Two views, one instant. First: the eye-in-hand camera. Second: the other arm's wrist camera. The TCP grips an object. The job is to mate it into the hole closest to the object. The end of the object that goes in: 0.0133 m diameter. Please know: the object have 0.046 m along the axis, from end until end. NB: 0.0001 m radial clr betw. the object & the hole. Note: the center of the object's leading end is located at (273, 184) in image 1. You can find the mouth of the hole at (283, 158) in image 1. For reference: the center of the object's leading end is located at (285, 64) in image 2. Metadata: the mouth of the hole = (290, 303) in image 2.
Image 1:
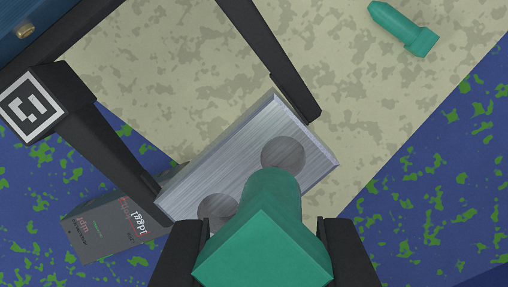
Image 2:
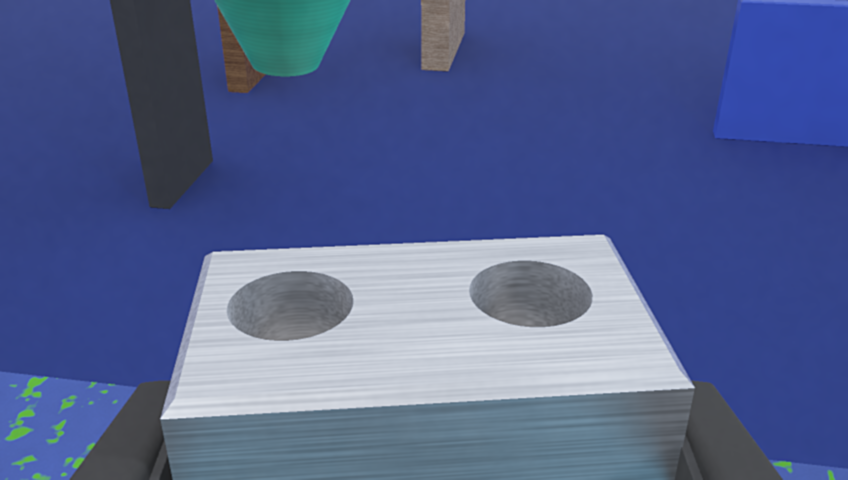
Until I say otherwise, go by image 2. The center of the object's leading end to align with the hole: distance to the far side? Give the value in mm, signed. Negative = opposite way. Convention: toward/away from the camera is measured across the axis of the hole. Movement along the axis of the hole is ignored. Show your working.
Image 2: tip at (285, 64), hole at (290, 303)
Image 1: tip at (273, 184), hole at (283, 158)
Let g be the gap along the axis, d the offset away from image 2's camera, and s the offset to the right in image 2
s ≈ 1.6 mm
In image 2 it looks 20.9 mm out along the axis: 0.84 g + 0.55 d - 0.01 s = 20.9
In image 1 it looks -3.3 mm across the axis (right is positive): 0.62 d - 0.78 s = -3.3
Solving: g = 27.1 mm, d = -3.3 mm
So: 3.3

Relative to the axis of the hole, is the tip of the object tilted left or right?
Left

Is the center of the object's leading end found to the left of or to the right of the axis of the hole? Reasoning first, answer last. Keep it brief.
Tip at (285, 64), hole at (290, 303)
Gap along the axis ≈ 27.2 mm
Pushed straight in, it lands at (307, 319)
Its miss has a component of 15.4 px right
Scale that way ≈ 9.58 px/mm
Offset = 15.4 / 9.58 = 1.6 mm
So: Right

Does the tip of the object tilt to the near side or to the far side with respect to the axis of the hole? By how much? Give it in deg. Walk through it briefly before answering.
If it were straight, the object would be seen about 73° from end-on
It's seen about 70° from end-on
Its rear end leans 73 - 70 = 3° to the near side, so its tip points to the far side
So: 3° to the far side

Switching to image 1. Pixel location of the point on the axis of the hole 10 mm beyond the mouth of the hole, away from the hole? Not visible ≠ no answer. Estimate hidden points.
(284, 167)

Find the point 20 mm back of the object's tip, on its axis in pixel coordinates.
(269, 214)

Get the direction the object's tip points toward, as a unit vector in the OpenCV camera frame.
[0.08, -0.25, 0.97]

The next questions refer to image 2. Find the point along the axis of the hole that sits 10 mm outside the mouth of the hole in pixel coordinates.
(282, 221)

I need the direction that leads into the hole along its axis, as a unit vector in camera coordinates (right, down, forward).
[0.00, 0.87, 0.50]

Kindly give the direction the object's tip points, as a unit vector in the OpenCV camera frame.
[-0.05, 0.84, 0.54]

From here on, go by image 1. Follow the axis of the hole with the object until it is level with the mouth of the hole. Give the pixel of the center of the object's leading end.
(271, 154)

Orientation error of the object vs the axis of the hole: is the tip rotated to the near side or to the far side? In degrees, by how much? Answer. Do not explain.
1° to the far side
